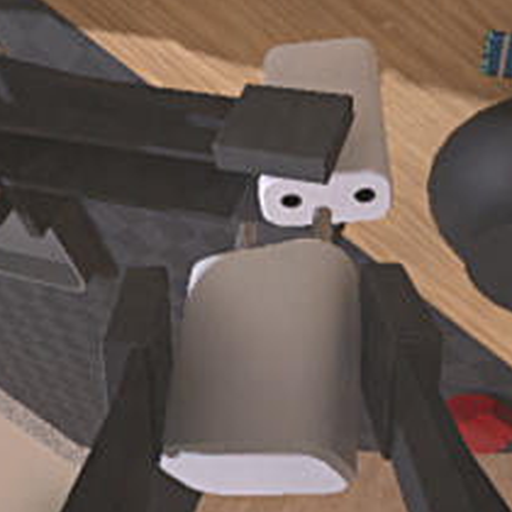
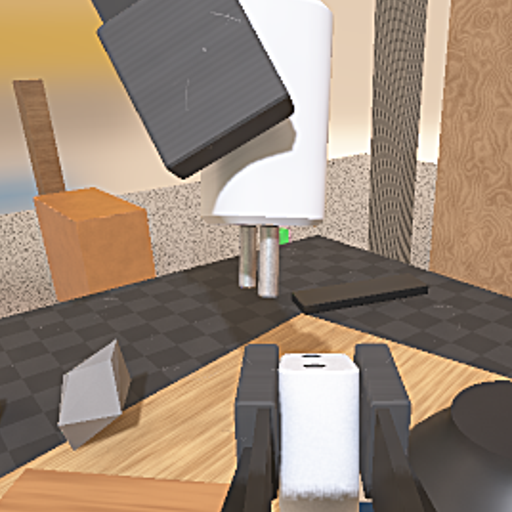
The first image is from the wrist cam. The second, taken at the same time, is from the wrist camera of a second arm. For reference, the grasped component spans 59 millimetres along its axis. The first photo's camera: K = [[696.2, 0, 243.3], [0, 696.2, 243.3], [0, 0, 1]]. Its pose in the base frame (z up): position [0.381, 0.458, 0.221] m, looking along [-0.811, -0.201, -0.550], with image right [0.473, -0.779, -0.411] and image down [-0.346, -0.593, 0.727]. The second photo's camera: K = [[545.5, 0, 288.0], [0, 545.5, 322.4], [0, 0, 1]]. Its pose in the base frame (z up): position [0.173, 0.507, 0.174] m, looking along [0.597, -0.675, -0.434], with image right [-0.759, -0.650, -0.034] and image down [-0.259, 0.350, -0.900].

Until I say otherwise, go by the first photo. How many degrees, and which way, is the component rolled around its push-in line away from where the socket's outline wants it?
18.4° counterclockwise.

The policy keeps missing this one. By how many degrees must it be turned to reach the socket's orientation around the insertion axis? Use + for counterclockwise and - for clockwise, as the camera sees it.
-18.4°

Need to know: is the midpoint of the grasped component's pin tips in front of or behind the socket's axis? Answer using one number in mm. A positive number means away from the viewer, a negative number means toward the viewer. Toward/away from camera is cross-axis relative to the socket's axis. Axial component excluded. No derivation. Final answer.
-12.8

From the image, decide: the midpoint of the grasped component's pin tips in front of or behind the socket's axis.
In front

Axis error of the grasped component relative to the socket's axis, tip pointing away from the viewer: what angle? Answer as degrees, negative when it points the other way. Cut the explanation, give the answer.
-2.8

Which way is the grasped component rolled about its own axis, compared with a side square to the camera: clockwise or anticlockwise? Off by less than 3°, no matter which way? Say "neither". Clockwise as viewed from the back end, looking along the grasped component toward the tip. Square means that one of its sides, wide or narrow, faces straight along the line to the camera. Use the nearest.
Anticlockwise

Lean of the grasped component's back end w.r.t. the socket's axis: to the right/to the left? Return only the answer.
Left

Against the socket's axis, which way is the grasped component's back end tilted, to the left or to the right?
Left

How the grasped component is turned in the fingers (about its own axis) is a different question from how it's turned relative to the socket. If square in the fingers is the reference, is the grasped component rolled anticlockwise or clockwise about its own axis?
Anticlockwise

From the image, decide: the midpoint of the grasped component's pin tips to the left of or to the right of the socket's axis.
Left

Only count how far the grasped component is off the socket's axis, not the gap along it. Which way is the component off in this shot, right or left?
It's off to the left.

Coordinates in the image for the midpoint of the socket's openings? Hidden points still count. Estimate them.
(327, 198)

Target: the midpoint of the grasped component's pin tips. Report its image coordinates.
(284, 218)

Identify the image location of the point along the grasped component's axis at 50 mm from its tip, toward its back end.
(258, 425)

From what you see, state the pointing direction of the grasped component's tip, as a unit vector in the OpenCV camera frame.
[0.13, -0.80, 0.58]

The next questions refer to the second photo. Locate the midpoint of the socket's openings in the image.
(312, 360)

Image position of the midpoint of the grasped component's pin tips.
(256, 291)

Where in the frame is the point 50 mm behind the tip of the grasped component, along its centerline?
(262, 67)

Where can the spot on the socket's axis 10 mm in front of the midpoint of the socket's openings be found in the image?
(312, 321)

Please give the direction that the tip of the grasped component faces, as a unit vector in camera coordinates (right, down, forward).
[-0.03, 0.99, 0.17]

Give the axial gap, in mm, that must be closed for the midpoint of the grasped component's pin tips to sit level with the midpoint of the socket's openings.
17.9 mm

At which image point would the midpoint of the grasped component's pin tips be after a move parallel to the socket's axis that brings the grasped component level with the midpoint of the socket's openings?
(257, 366)

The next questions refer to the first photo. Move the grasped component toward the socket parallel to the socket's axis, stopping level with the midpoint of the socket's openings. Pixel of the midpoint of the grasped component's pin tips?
(284, 163)
